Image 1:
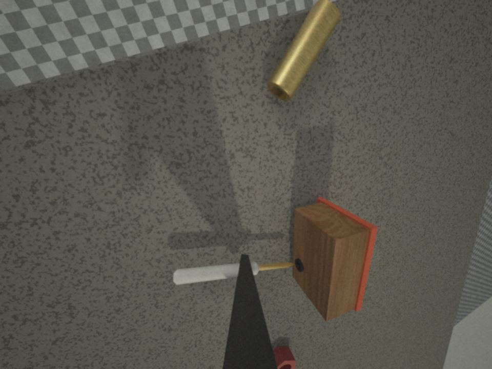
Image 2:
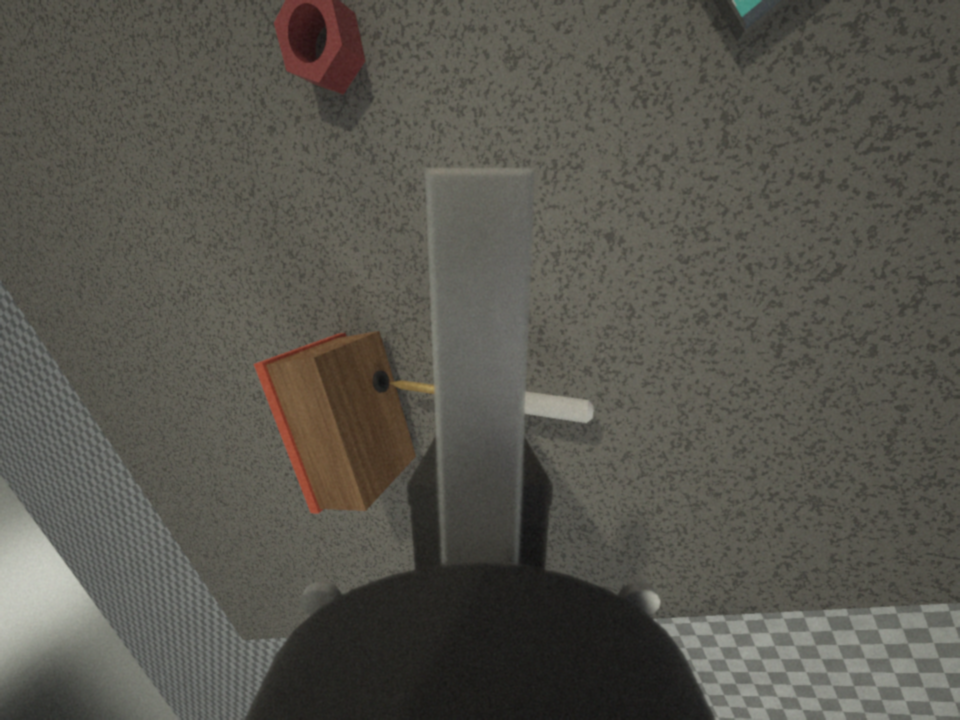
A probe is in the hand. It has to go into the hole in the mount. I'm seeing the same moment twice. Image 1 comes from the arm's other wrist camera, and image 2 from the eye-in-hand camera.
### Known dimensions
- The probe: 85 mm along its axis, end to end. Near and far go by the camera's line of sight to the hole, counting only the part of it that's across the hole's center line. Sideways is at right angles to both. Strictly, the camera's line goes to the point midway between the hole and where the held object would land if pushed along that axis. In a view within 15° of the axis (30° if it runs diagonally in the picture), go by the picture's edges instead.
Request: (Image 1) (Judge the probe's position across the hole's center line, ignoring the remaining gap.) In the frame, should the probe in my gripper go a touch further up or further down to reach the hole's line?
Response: down

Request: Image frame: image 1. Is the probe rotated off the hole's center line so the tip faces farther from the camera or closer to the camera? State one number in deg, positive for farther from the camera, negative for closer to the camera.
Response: 10

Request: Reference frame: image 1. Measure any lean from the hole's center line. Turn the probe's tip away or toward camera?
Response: toward

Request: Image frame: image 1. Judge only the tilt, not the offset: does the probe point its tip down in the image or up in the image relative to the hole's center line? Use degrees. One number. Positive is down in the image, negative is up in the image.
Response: 9
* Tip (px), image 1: (294, 263)
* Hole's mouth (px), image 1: (298, 265)
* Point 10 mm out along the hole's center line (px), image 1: (286, 269)
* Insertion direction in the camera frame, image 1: [0.94, -0.17, 0.29]
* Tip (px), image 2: (390, 383)
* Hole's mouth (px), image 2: (382, 381)
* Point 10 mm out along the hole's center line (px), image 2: (402, 379)
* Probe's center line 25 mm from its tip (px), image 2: (442, 390)
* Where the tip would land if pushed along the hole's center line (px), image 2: (385, 383)
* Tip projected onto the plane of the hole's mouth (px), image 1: (297, 262)

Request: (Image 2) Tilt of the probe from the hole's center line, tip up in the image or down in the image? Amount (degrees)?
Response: 13 deg up

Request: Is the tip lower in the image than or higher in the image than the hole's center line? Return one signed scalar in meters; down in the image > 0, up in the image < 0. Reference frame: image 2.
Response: 0.001

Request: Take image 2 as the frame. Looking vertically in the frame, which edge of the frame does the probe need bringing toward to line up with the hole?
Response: The top edge
